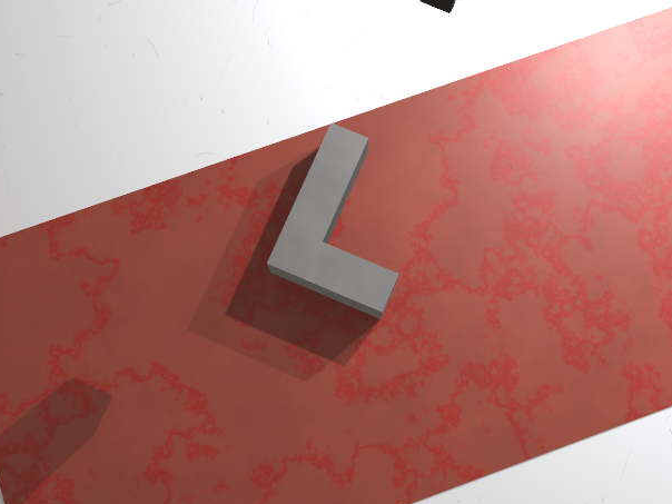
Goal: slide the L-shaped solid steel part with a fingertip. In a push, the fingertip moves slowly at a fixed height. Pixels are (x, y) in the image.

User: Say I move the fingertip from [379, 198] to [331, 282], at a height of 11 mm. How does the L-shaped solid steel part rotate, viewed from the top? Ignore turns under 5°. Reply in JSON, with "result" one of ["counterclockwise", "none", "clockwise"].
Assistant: {"result": "clockwise"}
